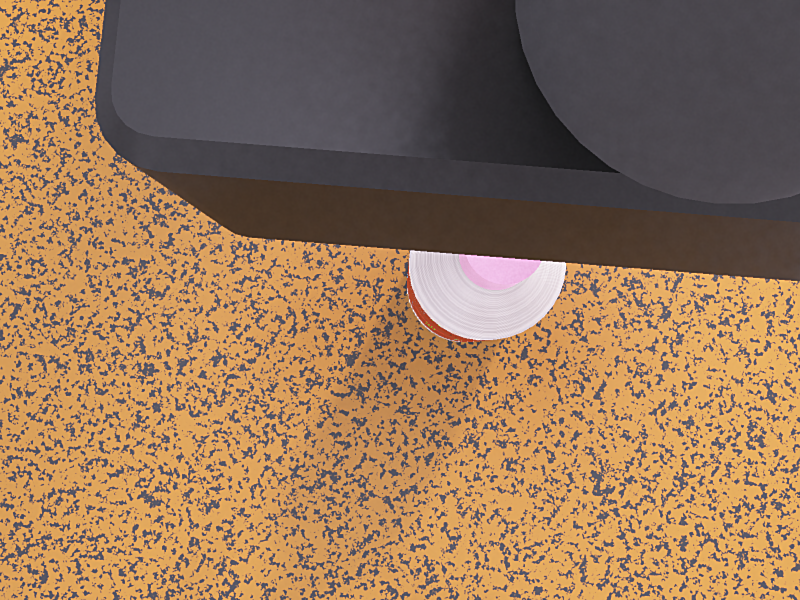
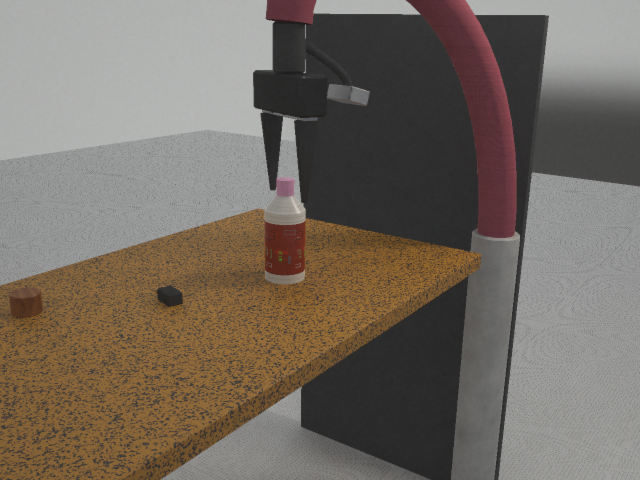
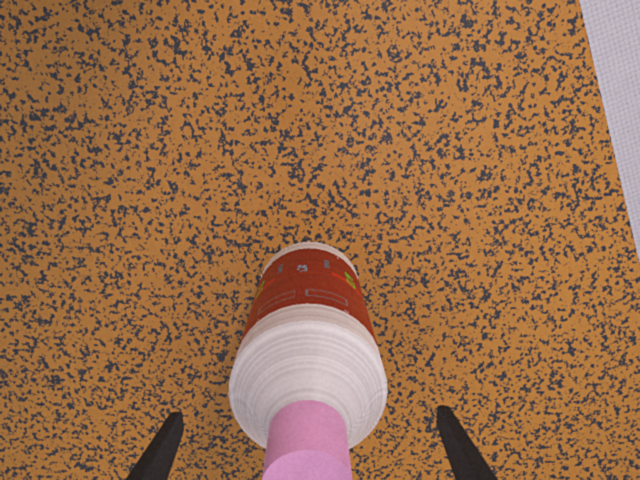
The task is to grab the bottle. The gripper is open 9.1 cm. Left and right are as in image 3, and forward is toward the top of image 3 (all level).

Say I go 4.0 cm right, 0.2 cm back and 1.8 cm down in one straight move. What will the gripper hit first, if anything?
The bottle
